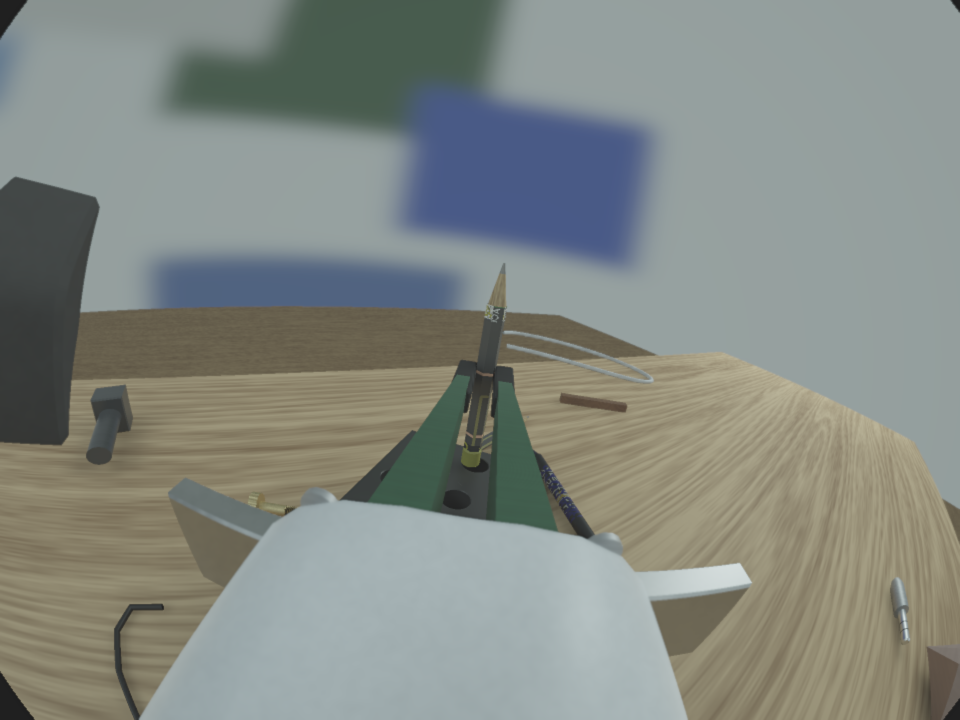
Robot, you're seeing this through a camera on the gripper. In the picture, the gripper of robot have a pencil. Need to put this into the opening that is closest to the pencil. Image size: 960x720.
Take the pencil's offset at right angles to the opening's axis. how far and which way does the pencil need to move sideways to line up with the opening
3 mm right
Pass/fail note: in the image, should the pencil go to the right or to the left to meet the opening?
To the right
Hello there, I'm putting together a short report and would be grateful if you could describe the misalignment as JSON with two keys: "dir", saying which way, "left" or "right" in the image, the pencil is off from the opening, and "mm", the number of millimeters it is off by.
{"dir": "left", "mm": 3}
